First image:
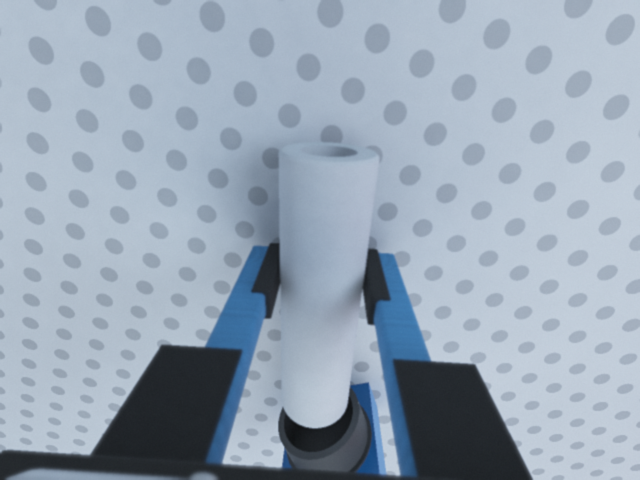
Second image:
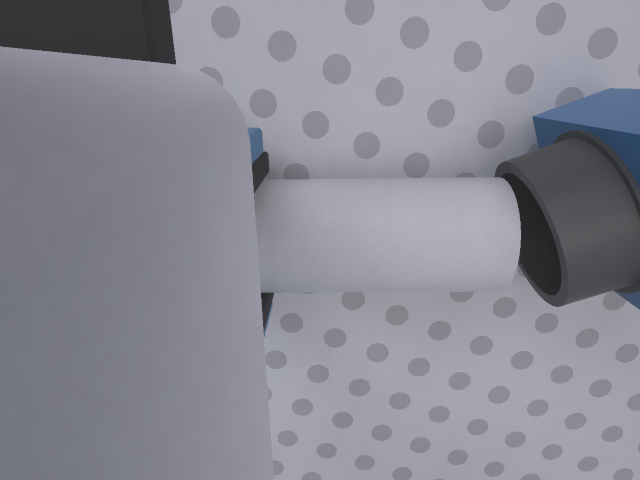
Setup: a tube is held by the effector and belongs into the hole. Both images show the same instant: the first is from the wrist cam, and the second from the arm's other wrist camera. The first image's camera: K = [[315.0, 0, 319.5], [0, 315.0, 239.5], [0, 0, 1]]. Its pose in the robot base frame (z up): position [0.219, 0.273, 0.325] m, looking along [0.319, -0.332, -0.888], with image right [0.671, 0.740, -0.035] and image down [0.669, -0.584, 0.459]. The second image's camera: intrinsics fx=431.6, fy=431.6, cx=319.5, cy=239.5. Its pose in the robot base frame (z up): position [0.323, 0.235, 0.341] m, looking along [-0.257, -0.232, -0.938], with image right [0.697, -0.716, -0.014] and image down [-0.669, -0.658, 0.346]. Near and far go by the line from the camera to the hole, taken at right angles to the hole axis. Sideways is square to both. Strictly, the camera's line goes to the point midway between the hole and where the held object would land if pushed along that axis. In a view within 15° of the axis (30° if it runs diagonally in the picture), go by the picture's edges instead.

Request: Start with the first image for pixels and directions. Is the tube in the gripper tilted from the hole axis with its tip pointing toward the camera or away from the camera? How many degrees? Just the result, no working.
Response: Away, 8.2°

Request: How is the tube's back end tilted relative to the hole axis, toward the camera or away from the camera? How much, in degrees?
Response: Toward, 8.2°

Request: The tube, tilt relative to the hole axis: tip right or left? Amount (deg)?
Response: Left, 18.0°

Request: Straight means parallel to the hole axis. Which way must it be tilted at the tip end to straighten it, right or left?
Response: right

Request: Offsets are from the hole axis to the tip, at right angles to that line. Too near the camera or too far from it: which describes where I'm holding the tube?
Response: Too far from it.

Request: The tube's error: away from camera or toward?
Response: Away from the camera.
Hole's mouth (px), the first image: (317, 413)
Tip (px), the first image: (314, 395)
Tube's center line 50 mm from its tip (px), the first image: (319, 324)
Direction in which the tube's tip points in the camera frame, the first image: [-0.05, 0.89, 0.45]
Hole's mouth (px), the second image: (526, 233)
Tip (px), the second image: (496, 234)
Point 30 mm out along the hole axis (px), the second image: (429, 265)
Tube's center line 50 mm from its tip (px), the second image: (336, 235)
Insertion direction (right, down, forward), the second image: [0.94, -0.33, -0.13]
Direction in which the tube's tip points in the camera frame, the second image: [1.00, -0.01, -0.03]
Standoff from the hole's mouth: 7.0 mm
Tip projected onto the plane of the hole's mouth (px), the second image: (518, 227)
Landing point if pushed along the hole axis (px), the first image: (318, 403)

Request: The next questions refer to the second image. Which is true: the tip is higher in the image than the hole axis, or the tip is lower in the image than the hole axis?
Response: Higher
